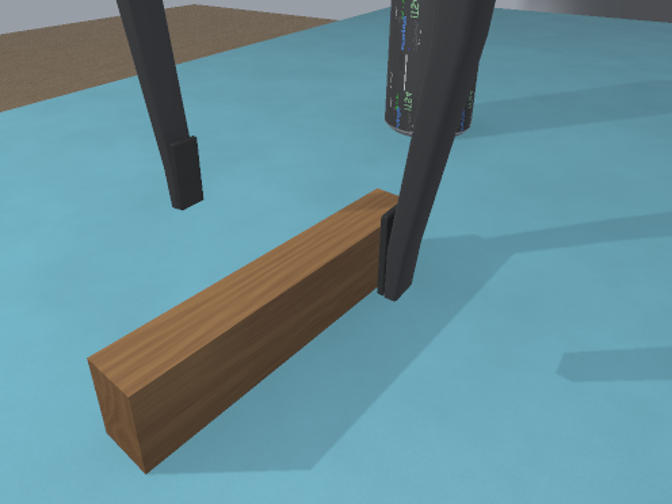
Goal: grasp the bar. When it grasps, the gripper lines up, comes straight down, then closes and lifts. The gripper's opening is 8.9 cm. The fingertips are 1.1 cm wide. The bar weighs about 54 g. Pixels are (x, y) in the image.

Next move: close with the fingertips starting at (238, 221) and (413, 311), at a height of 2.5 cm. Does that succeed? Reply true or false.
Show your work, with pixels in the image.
Way in: clear.
The fingers overlap it by 0.5 cm from their tips.
Width at the pads: 2.0 cm
Once gripped, the pads press on it head-on.
Weight: about 54 g
Center of mass: (289, 296), 1.3 cm horizontally from the middle of where it's gripped
The pads can hold that.
Answer: true
